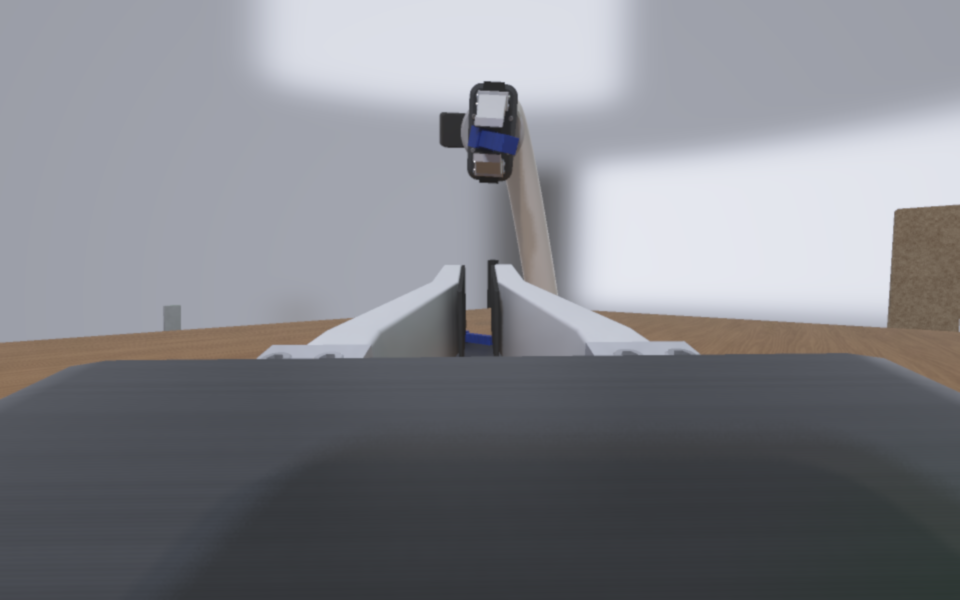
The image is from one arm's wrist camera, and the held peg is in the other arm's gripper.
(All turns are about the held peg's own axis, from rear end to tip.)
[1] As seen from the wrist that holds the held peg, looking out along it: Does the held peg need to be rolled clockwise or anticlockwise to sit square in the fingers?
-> Clockwise
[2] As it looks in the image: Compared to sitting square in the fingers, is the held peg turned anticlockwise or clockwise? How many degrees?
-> Clockwise, 10.9°
